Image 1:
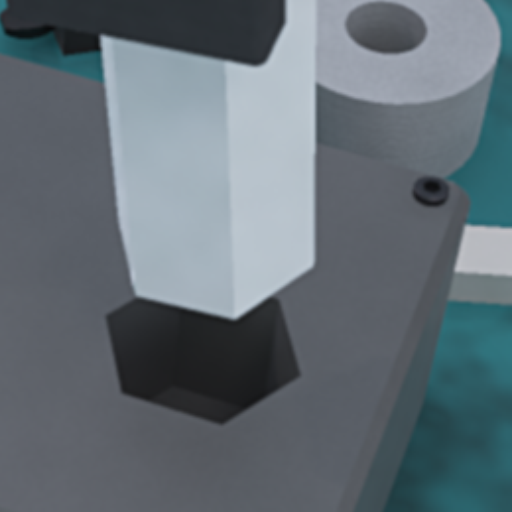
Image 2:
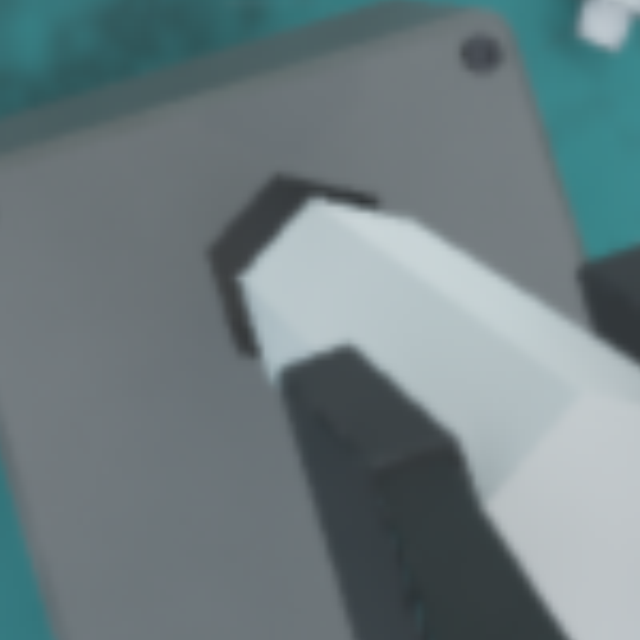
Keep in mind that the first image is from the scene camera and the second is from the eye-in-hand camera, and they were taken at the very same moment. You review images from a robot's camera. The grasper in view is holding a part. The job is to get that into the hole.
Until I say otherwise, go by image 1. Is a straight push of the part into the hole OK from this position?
Not yet. Swing the part's tail end 6° to the right, pivoting on its leading end. Then guide it straight in.
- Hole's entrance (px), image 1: (202, 345)
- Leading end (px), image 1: (214, 243)
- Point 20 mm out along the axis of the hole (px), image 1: (213, 234)
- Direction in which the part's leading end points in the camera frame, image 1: [0.08, 0.63, 0.77]
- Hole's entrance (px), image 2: (307, 274)
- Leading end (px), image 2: (341, 301)
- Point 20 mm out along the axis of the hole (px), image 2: (345, 306)
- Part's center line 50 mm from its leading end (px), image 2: (517, 450)
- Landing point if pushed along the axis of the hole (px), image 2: (307, 272)
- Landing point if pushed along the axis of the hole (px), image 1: (204, 346)
